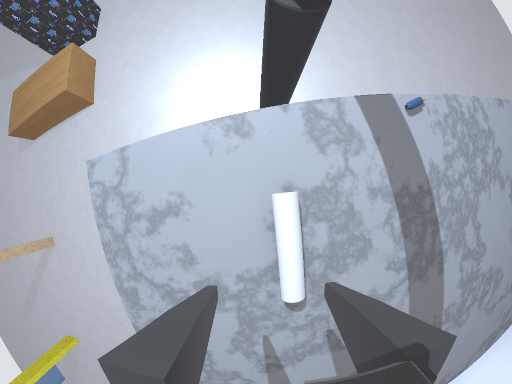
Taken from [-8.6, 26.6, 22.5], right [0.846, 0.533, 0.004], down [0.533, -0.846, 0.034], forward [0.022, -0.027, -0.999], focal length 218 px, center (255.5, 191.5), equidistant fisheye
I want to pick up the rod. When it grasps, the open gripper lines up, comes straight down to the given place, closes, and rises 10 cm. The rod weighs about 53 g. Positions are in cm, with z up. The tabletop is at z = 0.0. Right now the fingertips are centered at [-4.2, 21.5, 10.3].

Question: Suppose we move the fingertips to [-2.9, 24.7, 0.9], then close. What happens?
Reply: It's held firmly, and lifts cleanly.

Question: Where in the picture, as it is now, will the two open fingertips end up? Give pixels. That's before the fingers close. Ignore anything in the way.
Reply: [260, 230] and [324, 229]

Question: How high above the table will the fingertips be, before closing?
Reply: 0.9 cm

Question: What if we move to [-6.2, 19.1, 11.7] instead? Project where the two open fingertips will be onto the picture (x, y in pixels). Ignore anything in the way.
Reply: [167, 312] and [280, 317]

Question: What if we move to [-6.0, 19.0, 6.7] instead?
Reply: [191, 282] and [275, 283]

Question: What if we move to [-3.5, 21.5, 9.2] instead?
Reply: [229, 289] and [327, 286]

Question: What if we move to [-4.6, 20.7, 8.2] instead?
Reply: [212, 283] and [305, 282]

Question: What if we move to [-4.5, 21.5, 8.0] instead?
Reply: [219, 275] and [312, 273]

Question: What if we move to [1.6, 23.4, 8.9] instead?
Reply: [305, 300] and [385, 288]

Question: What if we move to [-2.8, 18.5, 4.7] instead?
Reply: [225, 294] and [299, 293]
